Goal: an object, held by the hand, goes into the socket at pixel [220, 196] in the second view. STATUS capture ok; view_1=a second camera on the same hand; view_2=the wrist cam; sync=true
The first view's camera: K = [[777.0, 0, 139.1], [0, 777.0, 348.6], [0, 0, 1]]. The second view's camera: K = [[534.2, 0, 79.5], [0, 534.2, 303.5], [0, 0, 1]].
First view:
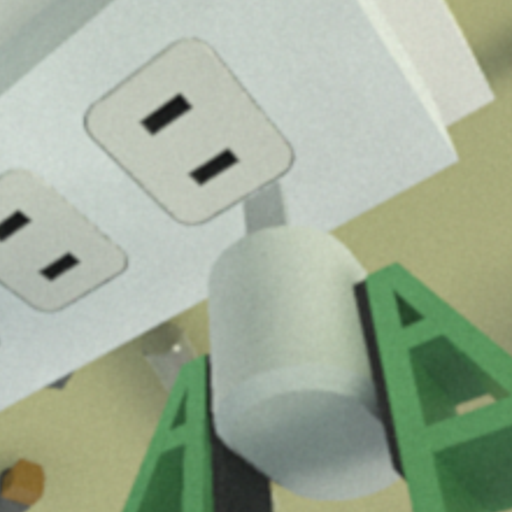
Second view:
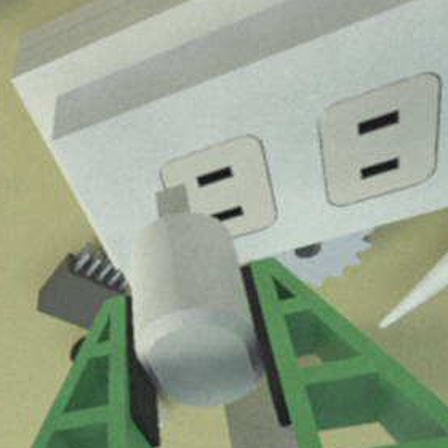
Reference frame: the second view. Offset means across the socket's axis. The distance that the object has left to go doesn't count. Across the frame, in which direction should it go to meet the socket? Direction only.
right
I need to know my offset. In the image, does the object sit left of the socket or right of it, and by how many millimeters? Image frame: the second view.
Left of it, 9.9 mm
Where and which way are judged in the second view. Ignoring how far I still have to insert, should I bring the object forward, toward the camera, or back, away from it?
I should bring it back.
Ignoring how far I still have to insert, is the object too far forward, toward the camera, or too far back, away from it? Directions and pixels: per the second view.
It's too far forward.
